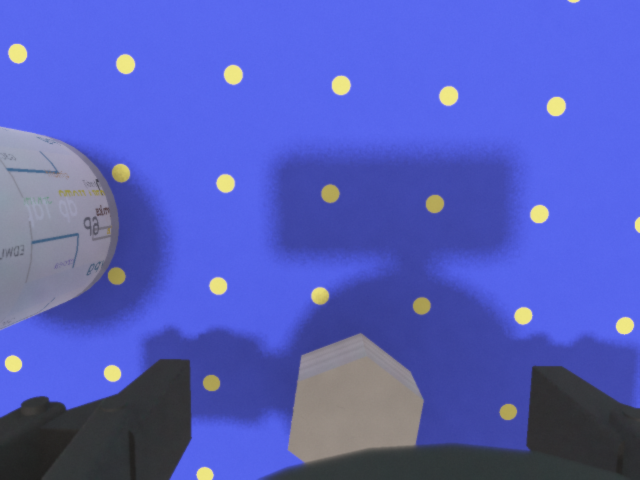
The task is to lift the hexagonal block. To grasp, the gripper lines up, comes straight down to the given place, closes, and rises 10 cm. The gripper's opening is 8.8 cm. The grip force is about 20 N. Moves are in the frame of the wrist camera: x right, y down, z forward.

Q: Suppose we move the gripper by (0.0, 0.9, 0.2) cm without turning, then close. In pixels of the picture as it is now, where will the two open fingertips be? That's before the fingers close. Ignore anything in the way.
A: (192, 431) and (524, 437)

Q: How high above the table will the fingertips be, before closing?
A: 2.4 cm

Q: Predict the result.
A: The fingers miss it, and close on air.

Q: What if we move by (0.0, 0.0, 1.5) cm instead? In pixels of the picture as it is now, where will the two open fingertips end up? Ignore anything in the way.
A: (206, 381) and (504, 387)
